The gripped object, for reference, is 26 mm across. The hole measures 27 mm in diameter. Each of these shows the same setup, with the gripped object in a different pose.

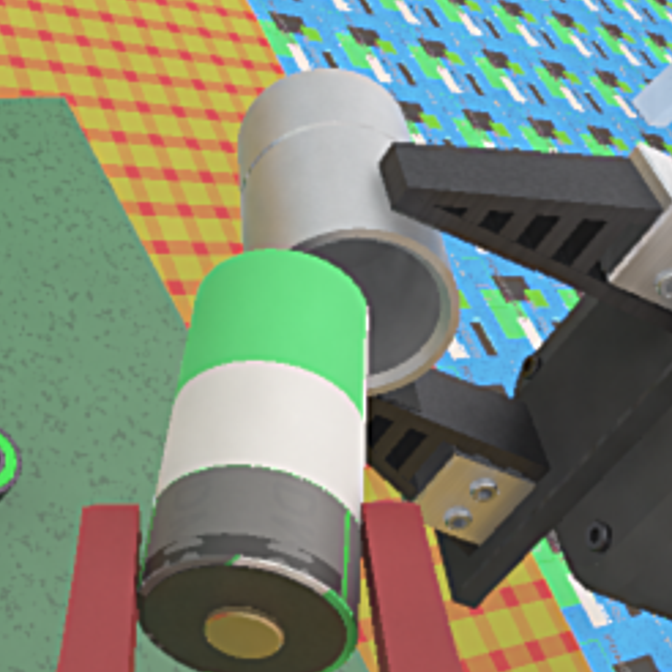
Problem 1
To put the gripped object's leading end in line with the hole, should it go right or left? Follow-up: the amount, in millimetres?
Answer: right, 10.7 mm

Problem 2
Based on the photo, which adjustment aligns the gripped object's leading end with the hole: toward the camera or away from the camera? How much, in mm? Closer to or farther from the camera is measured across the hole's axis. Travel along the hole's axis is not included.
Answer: away, 4.4 mm

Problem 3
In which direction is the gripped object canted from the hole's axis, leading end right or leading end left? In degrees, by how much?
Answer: right, 8.9 degrees

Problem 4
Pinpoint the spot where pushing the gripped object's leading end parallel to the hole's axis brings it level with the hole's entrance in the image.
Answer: (279, 302)

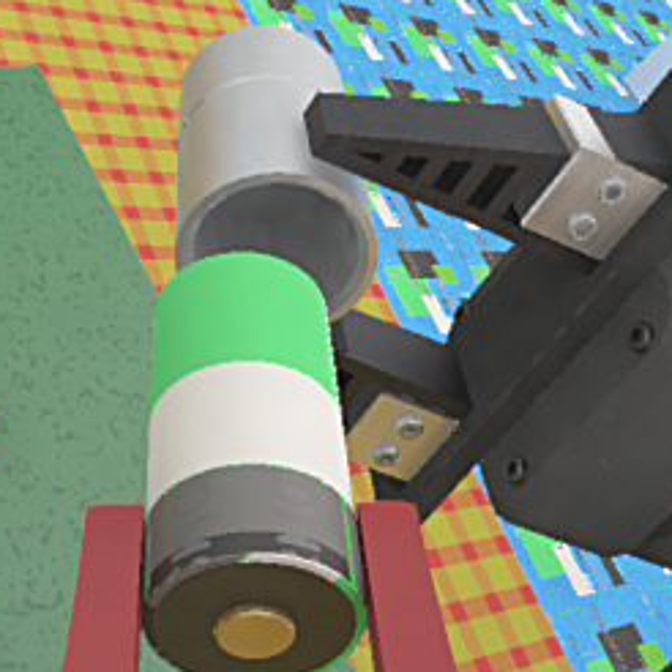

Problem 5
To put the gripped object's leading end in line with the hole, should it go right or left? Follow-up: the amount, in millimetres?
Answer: right, 6.2 mm

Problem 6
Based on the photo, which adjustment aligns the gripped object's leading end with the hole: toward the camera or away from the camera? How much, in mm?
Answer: toward, 0.9 mm

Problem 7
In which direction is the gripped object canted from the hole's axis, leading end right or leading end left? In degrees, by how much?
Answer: 0.0 degrees

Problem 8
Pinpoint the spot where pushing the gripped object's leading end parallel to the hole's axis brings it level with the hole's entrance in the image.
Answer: (237, 264)

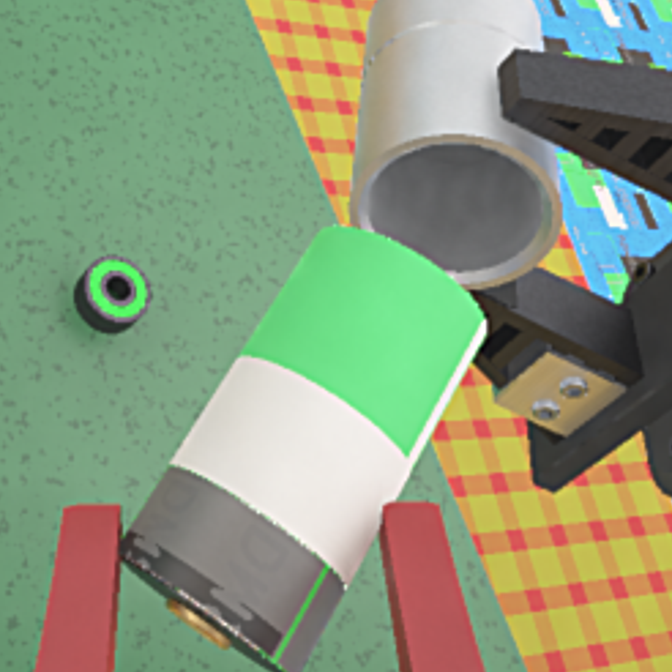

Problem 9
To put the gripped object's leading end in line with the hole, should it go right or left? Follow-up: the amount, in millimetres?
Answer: right, 7.5 mm

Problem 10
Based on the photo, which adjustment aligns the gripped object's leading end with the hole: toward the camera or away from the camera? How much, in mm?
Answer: away, 8.7 mm

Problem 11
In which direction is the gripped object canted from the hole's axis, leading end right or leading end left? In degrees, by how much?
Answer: right, 26.2 degrees

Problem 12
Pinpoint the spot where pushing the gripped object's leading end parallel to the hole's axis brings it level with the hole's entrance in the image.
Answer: (404, 171)

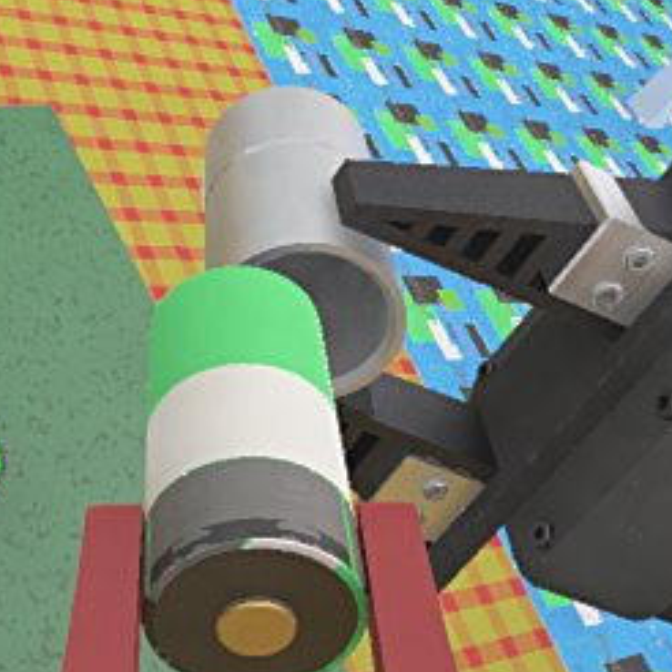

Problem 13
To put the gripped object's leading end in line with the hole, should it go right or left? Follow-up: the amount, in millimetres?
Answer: right, 11.2 mm

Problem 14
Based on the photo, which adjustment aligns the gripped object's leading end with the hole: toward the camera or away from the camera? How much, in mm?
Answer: away, 6.6 mm

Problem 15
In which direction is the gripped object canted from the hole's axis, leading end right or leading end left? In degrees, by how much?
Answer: left, 1.4 degrees

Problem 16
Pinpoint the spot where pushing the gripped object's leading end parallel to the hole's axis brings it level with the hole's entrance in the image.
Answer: (233, 297)

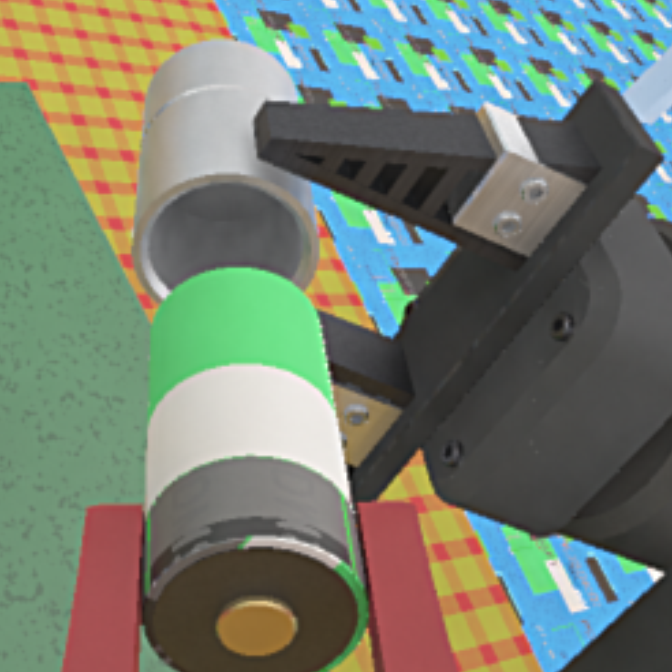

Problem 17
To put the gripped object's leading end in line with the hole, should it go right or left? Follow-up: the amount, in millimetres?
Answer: left, 1.1 mm

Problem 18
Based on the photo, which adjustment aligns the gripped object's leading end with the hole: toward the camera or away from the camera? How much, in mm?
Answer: away, 3.1 mm

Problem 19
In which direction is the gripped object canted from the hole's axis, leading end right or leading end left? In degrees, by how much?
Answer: left, 1.3 degrees

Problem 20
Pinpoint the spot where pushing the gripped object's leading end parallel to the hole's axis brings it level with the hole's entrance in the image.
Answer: (231, 238)
